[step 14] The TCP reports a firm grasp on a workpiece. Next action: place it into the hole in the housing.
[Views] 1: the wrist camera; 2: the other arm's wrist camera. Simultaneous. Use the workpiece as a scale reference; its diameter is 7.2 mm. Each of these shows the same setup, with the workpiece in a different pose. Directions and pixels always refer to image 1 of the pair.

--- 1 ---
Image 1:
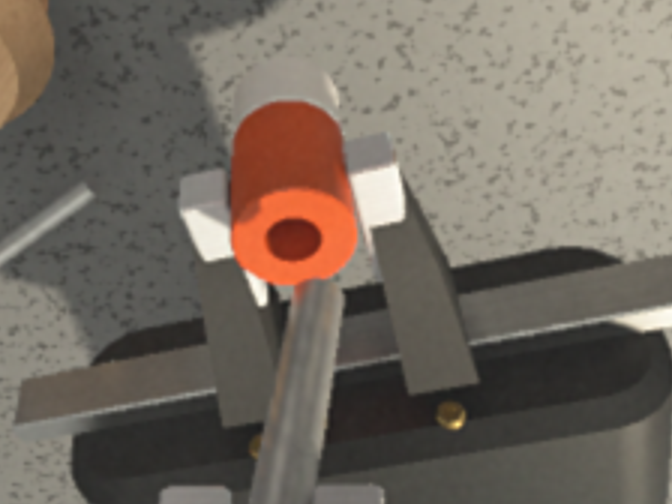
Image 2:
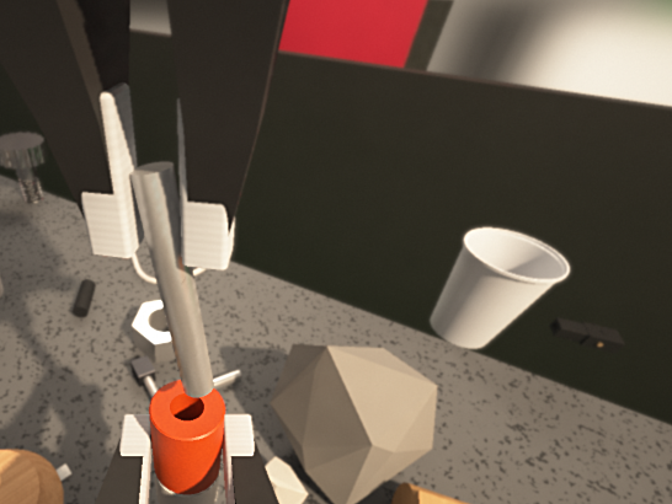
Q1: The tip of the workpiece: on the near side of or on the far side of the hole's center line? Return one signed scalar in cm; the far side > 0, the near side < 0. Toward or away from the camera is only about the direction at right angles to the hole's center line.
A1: 0.2

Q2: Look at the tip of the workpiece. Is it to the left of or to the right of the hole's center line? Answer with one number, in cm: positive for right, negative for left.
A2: 0.3
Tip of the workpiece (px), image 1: (318, 297)
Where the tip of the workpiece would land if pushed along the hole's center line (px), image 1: (314, 249)
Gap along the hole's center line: 1.0 cm

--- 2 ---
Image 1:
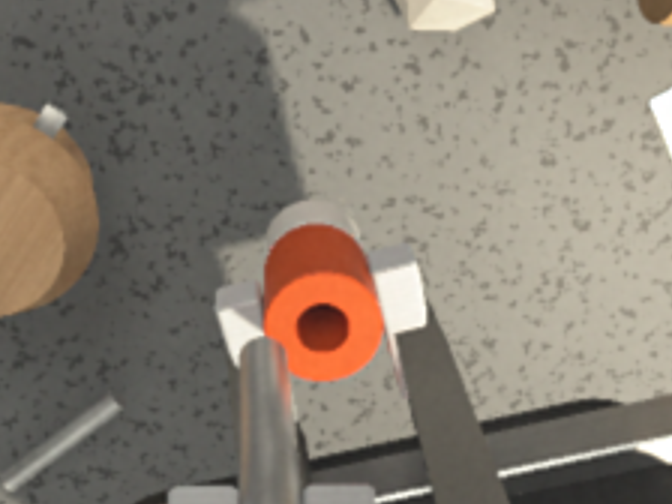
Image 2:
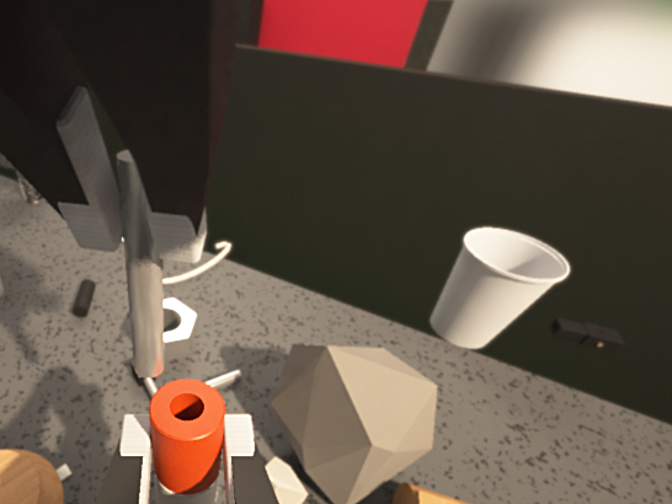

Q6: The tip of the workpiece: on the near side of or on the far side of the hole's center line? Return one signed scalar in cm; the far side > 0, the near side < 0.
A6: -0.1

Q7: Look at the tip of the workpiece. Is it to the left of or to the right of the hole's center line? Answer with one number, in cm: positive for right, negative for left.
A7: -0.9
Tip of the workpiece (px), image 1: (263, 358)
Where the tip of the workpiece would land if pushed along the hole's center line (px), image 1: (263, 326)
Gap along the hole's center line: 1.1 cm
